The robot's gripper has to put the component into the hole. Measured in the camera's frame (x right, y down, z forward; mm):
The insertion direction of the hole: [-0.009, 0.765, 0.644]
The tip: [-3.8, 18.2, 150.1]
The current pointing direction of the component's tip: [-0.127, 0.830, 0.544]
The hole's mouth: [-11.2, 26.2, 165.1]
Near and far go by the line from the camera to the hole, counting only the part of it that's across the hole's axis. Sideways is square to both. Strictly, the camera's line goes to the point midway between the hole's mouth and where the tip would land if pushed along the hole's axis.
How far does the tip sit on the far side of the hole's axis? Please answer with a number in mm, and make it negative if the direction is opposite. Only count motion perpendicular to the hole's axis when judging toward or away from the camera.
-6.8

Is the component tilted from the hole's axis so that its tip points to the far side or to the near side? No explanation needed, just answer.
Near side

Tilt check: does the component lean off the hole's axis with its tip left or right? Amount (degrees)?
Left, 7°

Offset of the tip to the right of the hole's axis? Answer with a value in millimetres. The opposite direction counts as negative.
6.8
